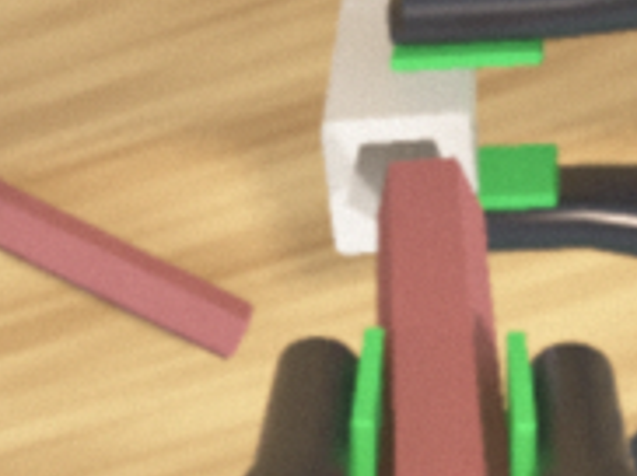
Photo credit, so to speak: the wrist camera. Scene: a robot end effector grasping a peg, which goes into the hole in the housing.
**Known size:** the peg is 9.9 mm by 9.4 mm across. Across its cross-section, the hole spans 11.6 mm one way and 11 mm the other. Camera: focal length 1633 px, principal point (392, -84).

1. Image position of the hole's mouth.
(401, 184)
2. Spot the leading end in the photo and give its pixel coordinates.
(427, 193)
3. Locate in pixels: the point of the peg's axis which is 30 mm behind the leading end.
(440, 422)
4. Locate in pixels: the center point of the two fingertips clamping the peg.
(444, 392)
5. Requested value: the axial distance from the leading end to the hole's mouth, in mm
7.5 mm
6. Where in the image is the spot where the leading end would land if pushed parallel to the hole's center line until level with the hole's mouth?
(428, 152)
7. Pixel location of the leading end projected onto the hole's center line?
(398, 227)
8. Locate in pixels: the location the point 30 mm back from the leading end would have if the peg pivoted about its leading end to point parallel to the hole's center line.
(420, 406)
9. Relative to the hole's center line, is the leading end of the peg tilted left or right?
Left
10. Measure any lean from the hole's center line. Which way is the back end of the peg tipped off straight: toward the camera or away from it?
The back end is tipped away from the camera.
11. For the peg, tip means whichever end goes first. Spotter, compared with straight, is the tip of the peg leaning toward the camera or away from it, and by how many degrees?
Toward the camera, 3°
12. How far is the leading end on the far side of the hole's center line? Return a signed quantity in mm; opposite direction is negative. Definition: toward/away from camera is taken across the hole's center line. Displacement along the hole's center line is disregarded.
-3.8
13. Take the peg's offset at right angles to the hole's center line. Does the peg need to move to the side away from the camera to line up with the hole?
Yes
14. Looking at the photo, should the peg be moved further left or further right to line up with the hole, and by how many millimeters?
Further left, 2.5 mm
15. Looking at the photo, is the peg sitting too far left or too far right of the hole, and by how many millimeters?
Too far right, 2.5 mm
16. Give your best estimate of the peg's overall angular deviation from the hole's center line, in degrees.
4°
